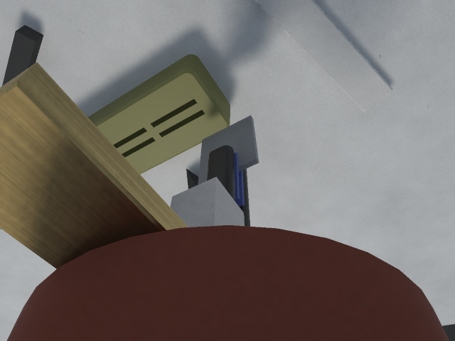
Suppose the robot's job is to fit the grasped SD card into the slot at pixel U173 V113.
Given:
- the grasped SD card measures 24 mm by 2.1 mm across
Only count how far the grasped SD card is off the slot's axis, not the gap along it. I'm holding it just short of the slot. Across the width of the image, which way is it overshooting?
To the right.
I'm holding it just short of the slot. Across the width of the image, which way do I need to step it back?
To the left.
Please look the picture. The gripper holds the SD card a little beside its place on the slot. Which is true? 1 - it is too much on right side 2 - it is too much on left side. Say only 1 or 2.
1
